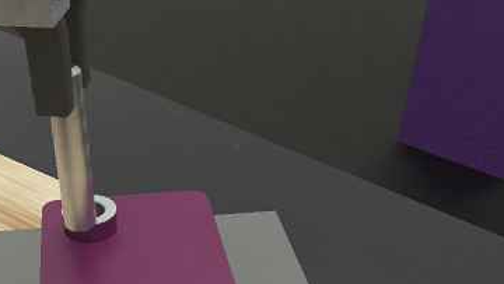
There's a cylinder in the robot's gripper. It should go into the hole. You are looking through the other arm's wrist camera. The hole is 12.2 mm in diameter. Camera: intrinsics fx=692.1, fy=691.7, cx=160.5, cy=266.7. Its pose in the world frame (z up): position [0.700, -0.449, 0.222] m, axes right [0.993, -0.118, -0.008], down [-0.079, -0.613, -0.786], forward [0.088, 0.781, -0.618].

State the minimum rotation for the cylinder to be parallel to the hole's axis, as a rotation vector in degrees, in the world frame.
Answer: [2, 1, 0]
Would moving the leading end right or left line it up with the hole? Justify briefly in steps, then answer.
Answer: Leading end at (81, 226), hole at (89, 209)
Gap along the axis ≈ 0.3 mm
Pushed straight in, it lands at (81, 227)
Its miss has a component of 9.5 px left
Scale that way ≈ 2.61 px/mm
Offset = 9.5 / 2.61 = 3.6 mm
Answer: right
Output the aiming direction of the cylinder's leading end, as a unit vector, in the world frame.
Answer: [0.02, -0.04, -1.00]
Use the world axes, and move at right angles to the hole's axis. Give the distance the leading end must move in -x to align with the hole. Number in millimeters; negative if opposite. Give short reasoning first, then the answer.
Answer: Move right ≈ 3.6 mm, along [1.00, 0.02, 0.00]
Move away from the camera ≈ 11.8 mm, along [-0.02, 1.00, 0.00]
x: 3.6 × 1.0 + 11.8 × -0.02 = 3.4 mm
Answer: -3.4
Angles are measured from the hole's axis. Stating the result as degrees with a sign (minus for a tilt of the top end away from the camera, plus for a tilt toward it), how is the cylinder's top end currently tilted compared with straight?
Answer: -2°
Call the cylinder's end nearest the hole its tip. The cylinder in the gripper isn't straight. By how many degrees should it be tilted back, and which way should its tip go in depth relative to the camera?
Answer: 2°, tip away from the camera
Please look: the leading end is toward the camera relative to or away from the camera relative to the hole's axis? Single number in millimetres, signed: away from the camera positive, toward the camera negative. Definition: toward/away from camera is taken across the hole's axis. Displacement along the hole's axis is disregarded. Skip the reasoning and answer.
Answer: -11.8
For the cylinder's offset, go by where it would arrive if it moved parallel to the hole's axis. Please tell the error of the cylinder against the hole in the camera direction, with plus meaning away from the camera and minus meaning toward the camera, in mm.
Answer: -11.8 mm
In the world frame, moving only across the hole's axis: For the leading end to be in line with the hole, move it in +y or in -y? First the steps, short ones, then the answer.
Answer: Move right ≈ 3.6 mm, along [1.00, 0.02, 0.00]
Move away from the camera ≈ 11.8 mm, along [-0.02, 1.00, 0.00]
y: 3.6 × 0.02 + 11.8 × 1.0 = 11.9 mm
Answer: +y
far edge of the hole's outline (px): (88, 201)
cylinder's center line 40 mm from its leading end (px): (69, 128)
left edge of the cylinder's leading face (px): (70, 227)
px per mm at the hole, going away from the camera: 1.4
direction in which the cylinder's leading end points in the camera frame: [0.03, 0.81, 0.59]
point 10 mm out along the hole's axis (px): (87, 187)
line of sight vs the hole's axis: 57 degrees
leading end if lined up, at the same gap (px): (89, 208)
